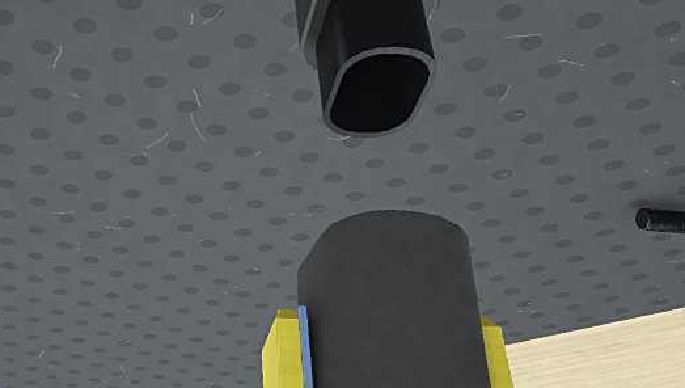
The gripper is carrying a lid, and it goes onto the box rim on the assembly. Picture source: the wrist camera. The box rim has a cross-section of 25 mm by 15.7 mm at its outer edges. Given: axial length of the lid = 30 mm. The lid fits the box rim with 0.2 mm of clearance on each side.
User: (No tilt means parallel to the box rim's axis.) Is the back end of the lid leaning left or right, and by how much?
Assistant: Left, 3°

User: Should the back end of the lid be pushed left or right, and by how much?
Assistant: Right, 3°

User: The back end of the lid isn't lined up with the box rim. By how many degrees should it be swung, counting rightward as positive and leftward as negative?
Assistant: +3°

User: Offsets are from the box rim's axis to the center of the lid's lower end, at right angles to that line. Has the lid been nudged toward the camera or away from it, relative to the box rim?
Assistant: Toward it

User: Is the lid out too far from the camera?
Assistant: No

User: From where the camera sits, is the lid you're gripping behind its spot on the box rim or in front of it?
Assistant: In front

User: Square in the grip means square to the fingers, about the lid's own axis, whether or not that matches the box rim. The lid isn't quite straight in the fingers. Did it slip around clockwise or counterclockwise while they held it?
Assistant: It slipped around clockwise, 6 degrees.

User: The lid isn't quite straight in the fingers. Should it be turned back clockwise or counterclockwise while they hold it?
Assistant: It should be turned back counterclockwise, 6 degrees.

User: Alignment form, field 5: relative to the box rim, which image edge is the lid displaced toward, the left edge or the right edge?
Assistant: Left edge

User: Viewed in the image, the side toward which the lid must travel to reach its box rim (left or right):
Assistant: Right

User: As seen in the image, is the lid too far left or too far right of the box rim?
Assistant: Too far left

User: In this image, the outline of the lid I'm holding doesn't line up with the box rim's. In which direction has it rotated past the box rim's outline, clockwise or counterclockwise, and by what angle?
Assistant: Clockwise, 6°.

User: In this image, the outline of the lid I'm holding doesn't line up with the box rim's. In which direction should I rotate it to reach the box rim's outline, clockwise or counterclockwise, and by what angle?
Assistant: Counterclockwise, 6°.

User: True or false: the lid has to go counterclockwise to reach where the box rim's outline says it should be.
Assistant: True.
